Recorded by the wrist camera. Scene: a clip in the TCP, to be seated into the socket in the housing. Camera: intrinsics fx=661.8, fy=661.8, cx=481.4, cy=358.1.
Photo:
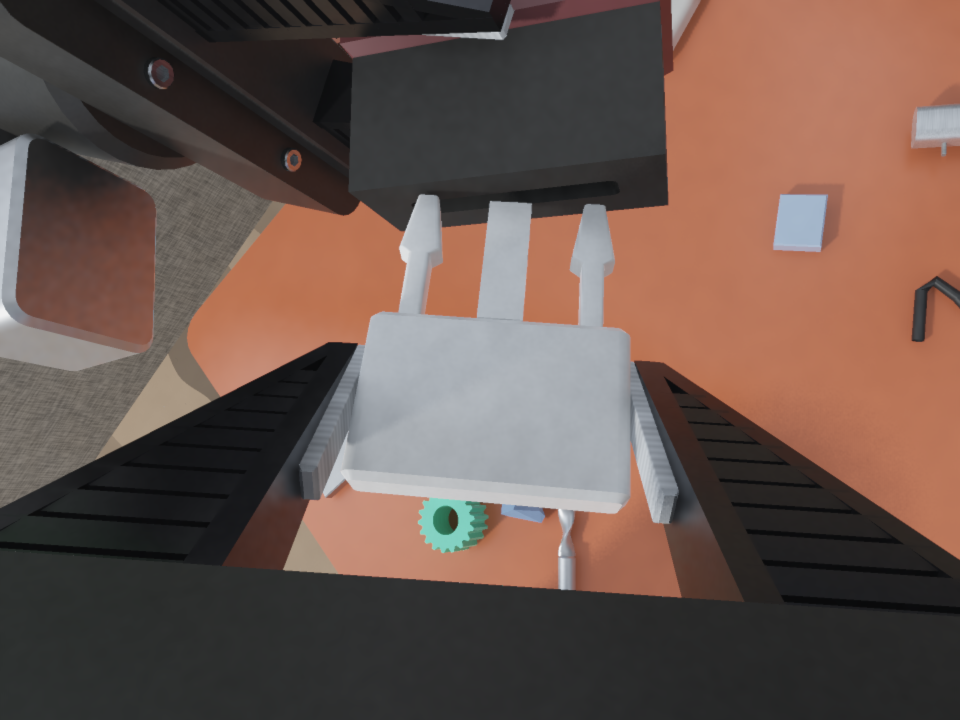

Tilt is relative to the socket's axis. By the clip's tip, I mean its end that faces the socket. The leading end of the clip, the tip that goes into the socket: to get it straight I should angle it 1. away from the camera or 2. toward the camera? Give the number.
2
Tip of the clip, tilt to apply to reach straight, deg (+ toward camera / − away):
19°
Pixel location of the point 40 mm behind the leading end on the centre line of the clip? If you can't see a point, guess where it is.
(486, 462)
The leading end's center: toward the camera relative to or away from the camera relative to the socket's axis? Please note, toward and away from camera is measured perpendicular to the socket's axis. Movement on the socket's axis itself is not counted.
toward
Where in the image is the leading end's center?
(511, 208)
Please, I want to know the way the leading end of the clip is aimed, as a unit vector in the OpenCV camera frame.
[0.10, -0.89, 0.44]
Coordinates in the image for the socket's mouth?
(512, 198)
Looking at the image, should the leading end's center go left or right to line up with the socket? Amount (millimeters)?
right, 0.2 mm
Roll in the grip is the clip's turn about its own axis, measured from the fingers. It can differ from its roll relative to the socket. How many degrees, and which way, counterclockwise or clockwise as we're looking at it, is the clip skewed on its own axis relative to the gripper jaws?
2 degrees counterclockwise
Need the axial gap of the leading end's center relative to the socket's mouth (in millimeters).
2.5 mm
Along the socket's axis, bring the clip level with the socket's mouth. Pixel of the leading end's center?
(510, 193)
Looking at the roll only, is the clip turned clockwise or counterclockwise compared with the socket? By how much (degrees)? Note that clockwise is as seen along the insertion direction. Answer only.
clockwise, 14°
